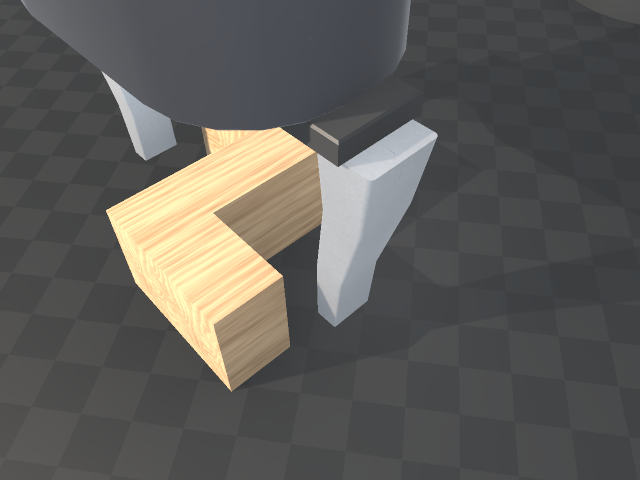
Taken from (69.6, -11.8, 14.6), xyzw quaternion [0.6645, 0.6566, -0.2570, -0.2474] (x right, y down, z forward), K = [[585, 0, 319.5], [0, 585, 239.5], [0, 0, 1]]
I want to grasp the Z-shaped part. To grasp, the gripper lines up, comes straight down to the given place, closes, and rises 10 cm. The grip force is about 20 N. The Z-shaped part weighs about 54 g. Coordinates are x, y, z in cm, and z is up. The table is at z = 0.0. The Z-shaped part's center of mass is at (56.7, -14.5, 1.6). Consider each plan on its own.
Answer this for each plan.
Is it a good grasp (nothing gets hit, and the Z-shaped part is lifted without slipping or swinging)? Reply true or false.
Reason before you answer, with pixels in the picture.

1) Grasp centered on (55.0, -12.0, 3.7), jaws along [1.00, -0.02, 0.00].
Open fingertips: (315, 225) and (319, 45)
Their height above the table: 3.7 cm
Way in: clear.
Between the pads: nothing. They close 0.4 cm short of it.
Answer: false

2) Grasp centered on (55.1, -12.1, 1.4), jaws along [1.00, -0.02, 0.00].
Open fingertips: (314, 284) and (318, 102)
Their height above the table: 1.4 cm
Way in: clear.
The fingers overlap it by 1.9 cm from their tips.
They meet a corner or a slope.
That's too steep for friction to hold.
Answer: false

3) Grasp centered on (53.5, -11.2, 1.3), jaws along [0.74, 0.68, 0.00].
Open fingertips: (262, 100) and (439, 216)
Their height above the table: 1.3 cm
Way in: clear.
Between the pads: nothing. They close 0.4 cm to the side of it.
Answer: false

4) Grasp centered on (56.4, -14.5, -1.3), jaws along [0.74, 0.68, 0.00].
Open fingertips: (180, 199) and (336, 339)
Their height above the table: -1.3 cm
Way in: a finger hits the table at (322, 326).
Answer: false

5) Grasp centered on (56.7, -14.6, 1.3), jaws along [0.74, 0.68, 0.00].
Open fingertips: (161, 152) and (334, 298)
Their height above the table: 1.3 cm
Way in: clear.
The fingers overlap it by 1.9 cm from their tips.
Width at the pads: 2.0 cm
Once gripped, the pads press on it head-on.
Weight: about 54 g
Center of mass: (238, 209), 0.1 cm horizontally from the middle of where it's gripped
The pads can hold that.
Answer: true

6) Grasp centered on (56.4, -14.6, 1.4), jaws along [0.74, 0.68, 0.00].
Open fingertips: (162, 146) and (332, 288)
Their height above the table: 1.4 cm
Way in: clear.
The fingers overlap it by 1.9 cm from their tips.
Width at the pads: 2.0 cm
Once gripped, the pads press on it head-on.
Weight: about 54 g
Center of mass: (238, 209), 0.1 cm horizontally from the middle of where it's gripped
The pads can hold that.
Answer: true
